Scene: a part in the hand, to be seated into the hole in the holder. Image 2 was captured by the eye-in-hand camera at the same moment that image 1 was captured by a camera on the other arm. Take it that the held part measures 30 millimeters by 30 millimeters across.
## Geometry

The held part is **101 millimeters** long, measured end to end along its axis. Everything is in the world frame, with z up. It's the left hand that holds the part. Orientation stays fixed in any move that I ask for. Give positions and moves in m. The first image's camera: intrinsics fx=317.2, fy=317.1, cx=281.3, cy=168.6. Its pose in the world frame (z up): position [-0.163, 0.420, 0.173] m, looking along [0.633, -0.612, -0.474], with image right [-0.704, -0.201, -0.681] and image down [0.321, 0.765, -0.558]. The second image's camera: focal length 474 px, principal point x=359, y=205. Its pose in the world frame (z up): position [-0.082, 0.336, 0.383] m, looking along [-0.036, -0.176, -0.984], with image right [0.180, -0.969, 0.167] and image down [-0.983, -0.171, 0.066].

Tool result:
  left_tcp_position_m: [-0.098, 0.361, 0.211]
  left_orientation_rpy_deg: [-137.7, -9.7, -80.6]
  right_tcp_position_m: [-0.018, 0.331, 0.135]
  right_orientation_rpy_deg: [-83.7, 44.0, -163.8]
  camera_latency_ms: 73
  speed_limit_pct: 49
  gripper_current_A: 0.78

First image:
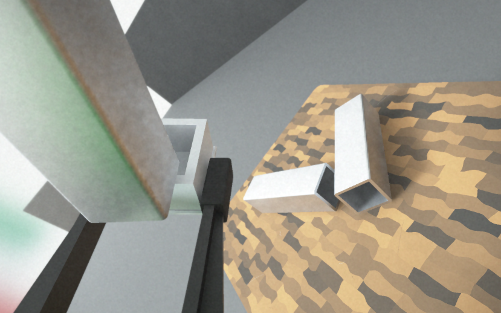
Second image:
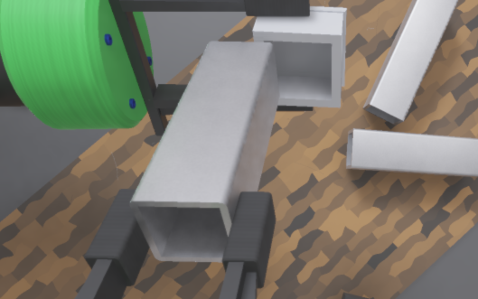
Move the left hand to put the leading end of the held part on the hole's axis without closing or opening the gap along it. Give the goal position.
[-0.095, 0.336, 0.214]
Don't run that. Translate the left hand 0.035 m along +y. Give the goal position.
[-0.098, 0.396, 0.211]
